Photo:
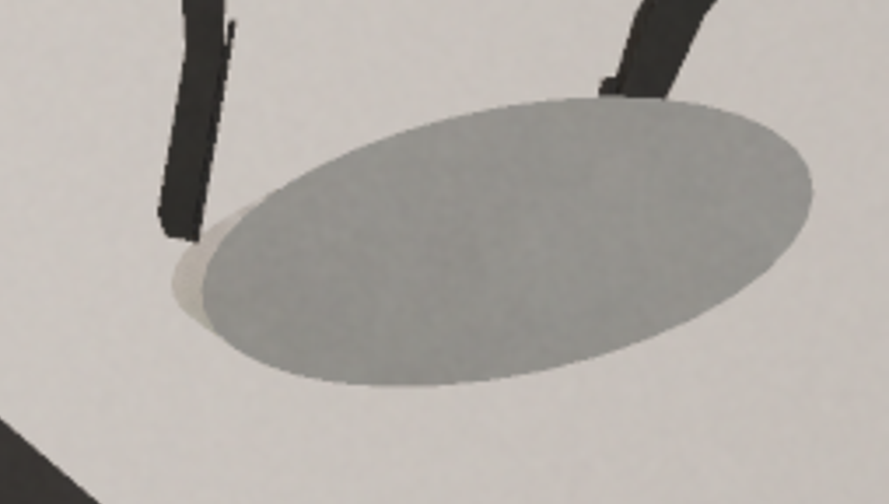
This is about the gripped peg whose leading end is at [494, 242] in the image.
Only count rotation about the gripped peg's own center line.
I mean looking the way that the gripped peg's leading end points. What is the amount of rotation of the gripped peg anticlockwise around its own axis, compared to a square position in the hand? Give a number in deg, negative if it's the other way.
-26
